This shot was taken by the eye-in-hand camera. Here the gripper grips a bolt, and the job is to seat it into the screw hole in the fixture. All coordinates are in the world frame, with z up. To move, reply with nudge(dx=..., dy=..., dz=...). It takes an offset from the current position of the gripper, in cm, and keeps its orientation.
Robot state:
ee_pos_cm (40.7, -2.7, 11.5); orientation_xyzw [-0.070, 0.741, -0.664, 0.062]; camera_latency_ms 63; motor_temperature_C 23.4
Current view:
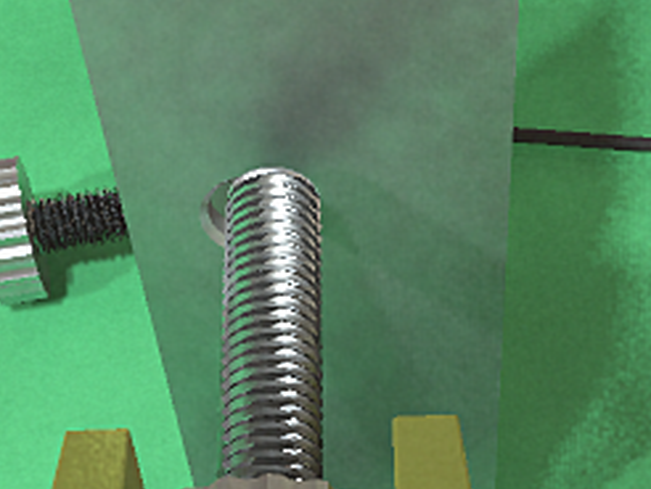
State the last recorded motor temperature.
23.4 C
